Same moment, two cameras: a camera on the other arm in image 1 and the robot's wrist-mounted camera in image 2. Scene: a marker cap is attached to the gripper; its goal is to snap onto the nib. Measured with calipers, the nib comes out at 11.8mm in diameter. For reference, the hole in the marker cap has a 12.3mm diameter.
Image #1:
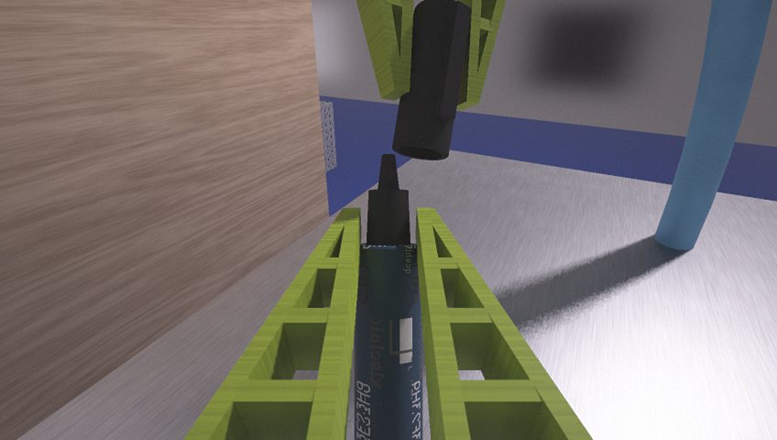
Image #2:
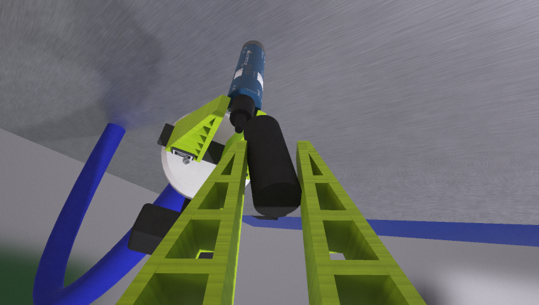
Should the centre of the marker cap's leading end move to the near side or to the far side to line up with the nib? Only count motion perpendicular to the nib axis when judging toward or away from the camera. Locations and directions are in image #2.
far side
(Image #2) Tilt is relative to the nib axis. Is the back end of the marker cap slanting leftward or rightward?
It slants rightward.
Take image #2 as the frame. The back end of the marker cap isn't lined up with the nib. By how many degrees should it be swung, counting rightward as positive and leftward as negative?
-10°
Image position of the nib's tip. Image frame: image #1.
x=388, y=155
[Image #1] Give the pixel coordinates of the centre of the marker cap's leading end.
x=420, y=153
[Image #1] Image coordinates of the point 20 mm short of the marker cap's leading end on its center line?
x=430, y=83
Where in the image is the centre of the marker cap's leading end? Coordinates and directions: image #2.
x=261, y=130
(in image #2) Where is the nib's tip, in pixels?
x=238, y=130
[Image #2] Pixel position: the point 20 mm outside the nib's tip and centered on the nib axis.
x=233, y=158
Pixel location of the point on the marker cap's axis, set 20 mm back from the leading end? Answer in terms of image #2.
x=268, y=160
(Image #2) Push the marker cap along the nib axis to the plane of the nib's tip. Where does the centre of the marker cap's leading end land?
x=261, y=128
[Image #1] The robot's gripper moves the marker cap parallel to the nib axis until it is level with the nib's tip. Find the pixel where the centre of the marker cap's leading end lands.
x=420, y=158
